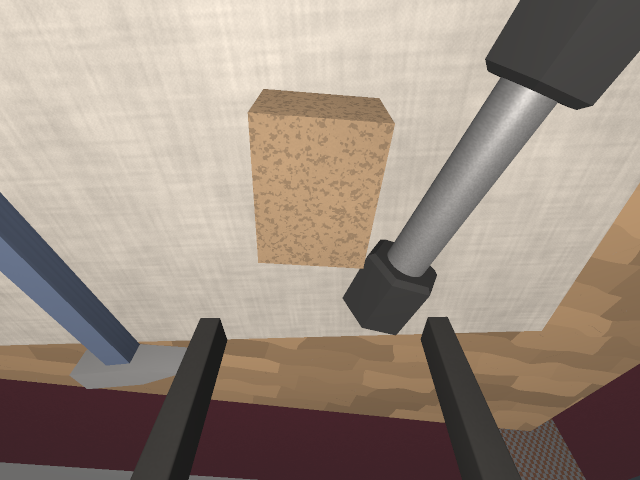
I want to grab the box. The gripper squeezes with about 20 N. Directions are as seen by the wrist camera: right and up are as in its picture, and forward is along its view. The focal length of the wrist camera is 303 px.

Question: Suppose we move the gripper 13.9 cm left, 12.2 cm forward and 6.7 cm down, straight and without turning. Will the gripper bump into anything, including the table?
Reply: No
